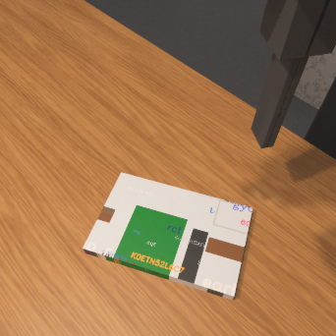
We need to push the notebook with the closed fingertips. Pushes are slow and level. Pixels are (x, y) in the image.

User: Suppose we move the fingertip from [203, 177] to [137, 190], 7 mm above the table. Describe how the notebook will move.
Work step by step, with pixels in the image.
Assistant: In the image, it goes mostly left.
The center of mass is at [171, 230].
The push's line passes above the center of mass.
Pushing left, above the center of mass, turns it counterclockwise.
Answer: It slides, and turns counterclockwise by about 15° (seen from above).
